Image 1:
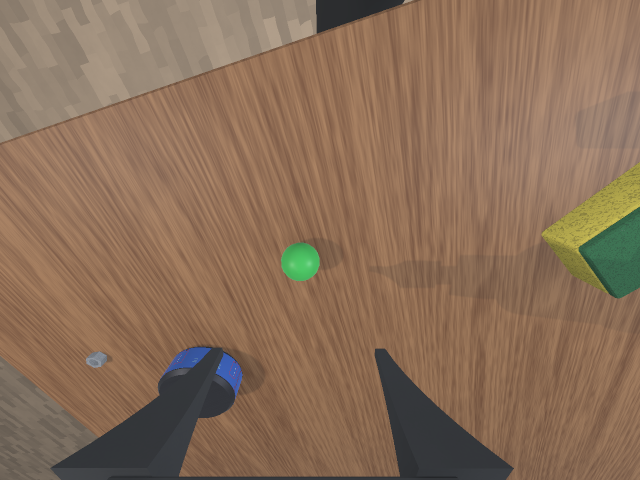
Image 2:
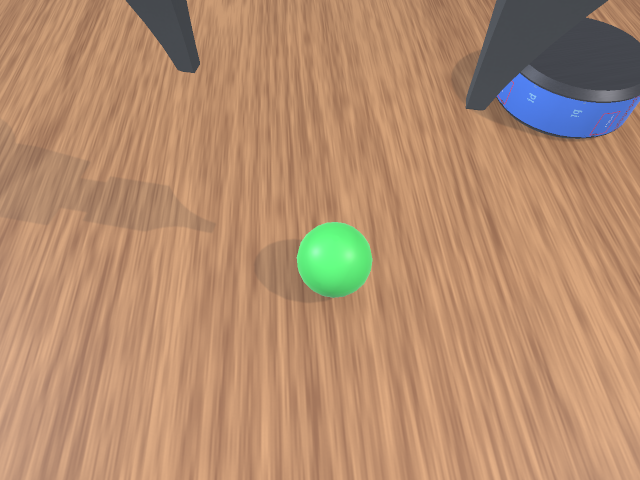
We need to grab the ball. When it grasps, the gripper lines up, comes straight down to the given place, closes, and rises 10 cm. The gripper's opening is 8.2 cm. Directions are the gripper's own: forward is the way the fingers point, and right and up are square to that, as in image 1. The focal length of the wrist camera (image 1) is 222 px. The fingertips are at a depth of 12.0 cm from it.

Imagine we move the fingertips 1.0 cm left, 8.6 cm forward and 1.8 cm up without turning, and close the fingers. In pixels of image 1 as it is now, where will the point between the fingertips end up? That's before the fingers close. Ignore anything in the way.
(294, 250)

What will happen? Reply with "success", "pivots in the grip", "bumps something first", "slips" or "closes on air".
slips
